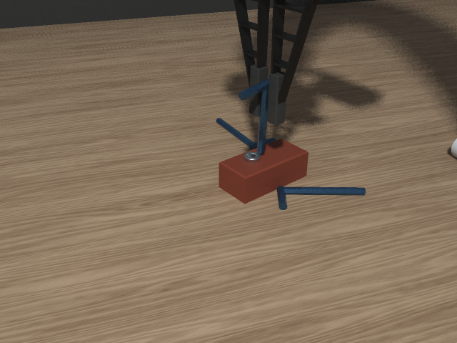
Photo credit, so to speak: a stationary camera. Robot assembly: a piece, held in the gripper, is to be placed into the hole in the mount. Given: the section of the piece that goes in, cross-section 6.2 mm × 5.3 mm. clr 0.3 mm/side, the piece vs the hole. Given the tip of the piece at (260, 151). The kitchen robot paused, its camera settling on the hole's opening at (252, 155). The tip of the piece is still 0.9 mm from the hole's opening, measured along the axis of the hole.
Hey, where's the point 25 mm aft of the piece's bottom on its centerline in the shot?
(262, 127)

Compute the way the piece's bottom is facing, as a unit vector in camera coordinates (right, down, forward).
[-0.02, 0.69, 0.72]

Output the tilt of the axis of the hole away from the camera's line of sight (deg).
62.0

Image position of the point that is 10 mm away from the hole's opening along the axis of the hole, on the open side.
(252, 143)

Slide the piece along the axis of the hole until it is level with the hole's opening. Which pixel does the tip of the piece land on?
(260, 152)

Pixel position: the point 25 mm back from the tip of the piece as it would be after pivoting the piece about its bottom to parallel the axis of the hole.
(261, 121)

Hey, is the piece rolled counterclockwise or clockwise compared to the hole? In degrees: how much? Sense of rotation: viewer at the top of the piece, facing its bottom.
Can't tell exactly from this view: somewhere between 43.0 degrees clockwise and 16.0 degrees counterclockwise. I'd look again from closer, or from another side.

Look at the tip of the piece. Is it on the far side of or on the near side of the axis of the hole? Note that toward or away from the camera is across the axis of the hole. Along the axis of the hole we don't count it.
far side

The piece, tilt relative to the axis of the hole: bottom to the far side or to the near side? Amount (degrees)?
16.3 degrees to the far side

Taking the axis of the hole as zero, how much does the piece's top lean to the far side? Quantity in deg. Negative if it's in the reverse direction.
-16.3

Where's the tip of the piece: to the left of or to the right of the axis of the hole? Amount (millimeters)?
6 mm right

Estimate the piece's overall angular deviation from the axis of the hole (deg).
16.4
